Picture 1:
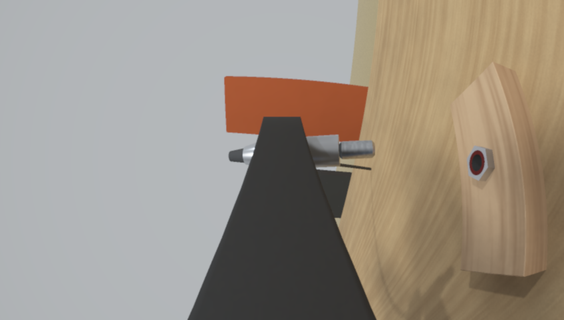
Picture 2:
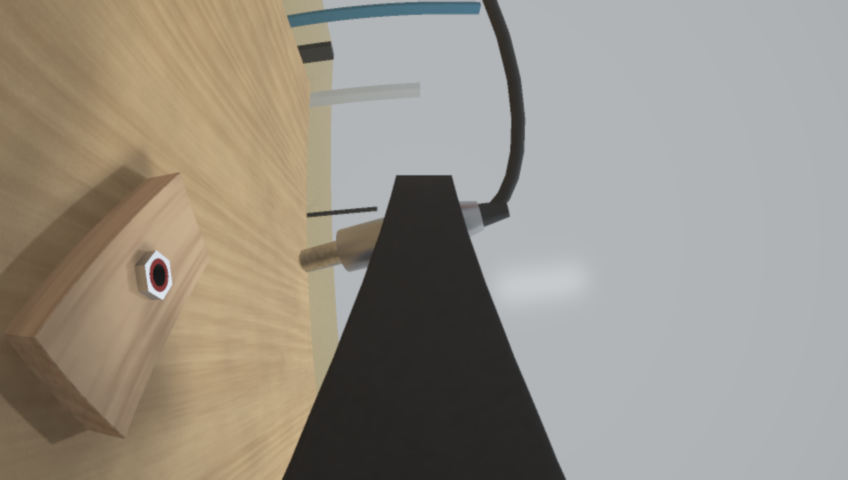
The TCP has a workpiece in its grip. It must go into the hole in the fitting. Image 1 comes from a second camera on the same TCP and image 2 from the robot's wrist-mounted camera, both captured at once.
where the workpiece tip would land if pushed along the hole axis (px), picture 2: [160, 272]

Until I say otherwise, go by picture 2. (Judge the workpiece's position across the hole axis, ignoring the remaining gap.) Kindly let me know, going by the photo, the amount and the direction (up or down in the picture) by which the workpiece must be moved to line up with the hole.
Down, 0.6 mm
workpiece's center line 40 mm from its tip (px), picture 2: [472, 217]
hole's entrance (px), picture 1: [476, 162]

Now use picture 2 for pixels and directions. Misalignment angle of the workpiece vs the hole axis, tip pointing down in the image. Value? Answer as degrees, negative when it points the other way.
9

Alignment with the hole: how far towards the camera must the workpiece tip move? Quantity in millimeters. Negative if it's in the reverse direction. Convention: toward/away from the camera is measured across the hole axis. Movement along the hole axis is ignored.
0.5
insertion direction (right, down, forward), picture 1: [0.99, 0.09, -0.06]
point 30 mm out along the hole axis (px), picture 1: [408, 154]
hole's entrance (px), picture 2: [159, 275]
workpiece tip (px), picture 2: [302, 261]
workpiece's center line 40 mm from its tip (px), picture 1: [251, 155]
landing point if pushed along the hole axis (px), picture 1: [476, 160]

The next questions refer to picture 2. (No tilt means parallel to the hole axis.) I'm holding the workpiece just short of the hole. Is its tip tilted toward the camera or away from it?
Away from the camera.

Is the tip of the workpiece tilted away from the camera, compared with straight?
Yes
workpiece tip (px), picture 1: [374, 148]

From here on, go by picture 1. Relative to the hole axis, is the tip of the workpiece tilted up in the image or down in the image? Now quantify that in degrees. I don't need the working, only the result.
up, 8°

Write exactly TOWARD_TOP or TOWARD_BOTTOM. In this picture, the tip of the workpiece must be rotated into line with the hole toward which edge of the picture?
TOWARD_BOTTOM
